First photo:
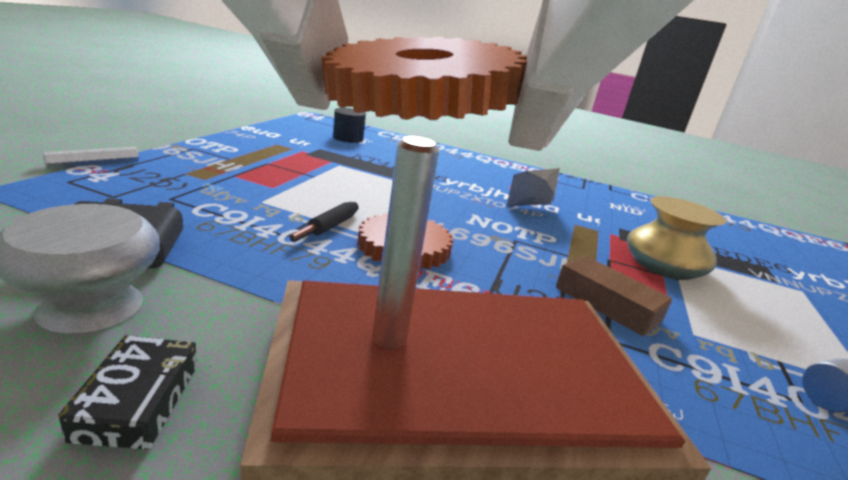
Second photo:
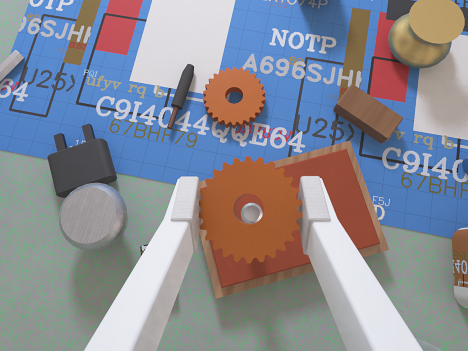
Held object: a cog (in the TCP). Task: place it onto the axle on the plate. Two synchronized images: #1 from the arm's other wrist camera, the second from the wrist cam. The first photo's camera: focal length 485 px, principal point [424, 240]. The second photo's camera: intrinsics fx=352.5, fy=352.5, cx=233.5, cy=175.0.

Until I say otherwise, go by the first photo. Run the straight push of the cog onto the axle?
No. Tilt the cog's tail end 8° to the right and 6° further from the camera, pivoting on its lower end. Then guide it straight on.
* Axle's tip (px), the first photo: [419, 141]
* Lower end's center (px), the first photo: [424, 89]
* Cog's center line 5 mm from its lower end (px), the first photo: [424, 68]
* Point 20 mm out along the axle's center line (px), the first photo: [431, 57]
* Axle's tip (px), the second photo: [251, 213]
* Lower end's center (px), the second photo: [250, 208]
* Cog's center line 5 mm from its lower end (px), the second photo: [249, 208]
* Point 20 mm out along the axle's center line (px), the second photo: [252, 208]
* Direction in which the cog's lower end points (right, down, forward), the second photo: [0.16, 0.09, 0.98]
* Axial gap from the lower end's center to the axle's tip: 1.26 cm
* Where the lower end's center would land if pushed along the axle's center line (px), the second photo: [250, 211]
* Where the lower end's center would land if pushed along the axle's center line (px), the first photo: [416, 139]
